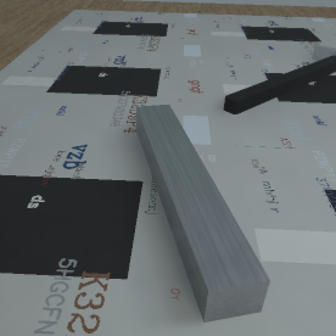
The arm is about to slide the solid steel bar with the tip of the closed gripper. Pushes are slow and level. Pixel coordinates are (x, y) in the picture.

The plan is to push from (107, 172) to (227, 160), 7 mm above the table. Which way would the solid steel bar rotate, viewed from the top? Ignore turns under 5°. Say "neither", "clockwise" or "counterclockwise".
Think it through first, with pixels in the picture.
In the picture, it goes mostly right.
The center of mass is at (181, 181). Projected to the push's height, it's at (181, 188).
The push's line passes above the center of mass.
Pushing right, above the center of mass, turns it clockwise.
Answer: clockwise
